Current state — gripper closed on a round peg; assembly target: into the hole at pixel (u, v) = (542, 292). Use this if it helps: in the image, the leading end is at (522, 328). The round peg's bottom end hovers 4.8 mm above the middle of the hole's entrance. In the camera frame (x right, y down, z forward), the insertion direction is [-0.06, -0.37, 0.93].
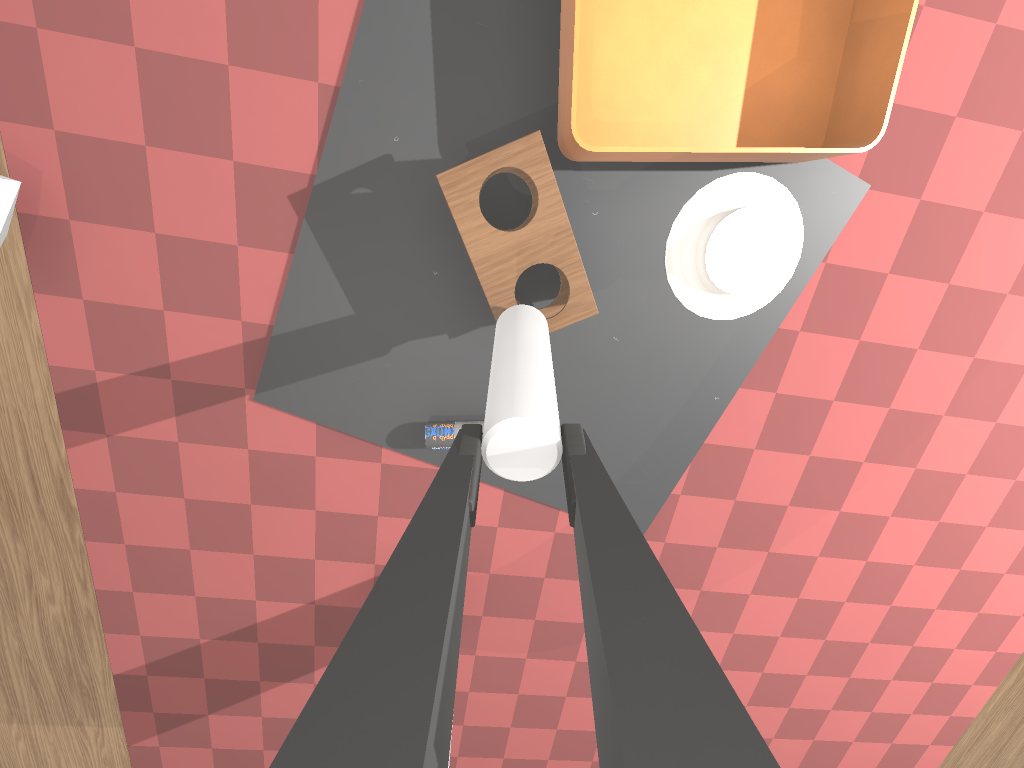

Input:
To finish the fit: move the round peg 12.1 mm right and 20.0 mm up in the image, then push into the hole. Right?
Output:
No. Swing the round peg's tail end 4.4 degrees right and 10.3 degrees up in the image, pivoting on its leading end. Then make that move, and push it straight in.
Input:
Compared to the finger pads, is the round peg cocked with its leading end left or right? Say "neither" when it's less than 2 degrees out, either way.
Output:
neither
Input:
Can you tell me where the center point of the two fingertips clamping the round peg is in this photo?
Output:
(521, 435)
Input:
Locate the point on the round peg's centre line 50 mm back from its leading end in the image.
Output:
(521, 368)
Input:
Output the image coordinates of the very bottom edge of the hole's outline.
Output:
(541, 319)
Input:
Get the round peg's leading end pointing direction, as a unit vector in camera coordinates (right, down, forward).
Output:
[0.01, -0.53, 0.85]
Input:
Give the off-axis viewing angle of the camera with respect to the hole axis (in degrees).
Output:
11.0 degrees
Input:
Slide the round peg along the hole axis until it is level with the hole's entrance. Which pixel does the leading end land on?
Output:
(521, 326)
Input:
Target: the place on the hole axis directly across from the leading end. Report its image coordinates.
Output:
(543, 293)
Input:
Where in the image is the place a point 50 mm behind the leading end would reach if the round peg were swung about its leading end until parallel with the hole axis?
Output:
(530, 351)
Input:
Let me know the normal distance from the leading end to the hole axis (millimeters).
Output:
23.4 mm
